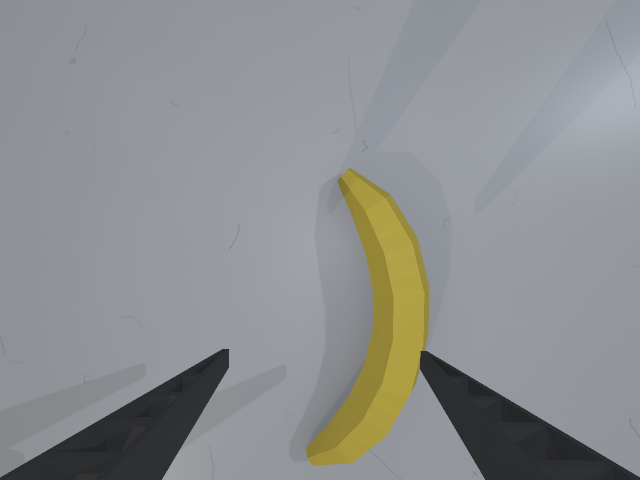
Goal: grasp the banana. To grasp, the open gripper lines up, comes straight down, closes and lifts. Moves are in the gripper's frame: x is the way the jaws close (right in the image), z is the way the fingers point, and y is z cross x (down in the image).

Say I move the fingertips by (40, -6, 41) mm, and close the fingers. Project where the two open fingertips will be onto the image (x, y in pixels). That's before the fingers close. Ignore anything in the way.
(328, 311) and (467, 312)

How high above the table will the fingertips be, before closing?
7 mm

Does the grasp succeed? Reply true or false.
true

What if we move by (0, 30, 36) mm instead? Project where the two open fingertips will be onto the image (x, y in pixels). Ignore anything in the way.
(253, 379) and (394, 381)

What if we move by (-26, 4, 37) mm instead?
(206, 331) and (346, 333)
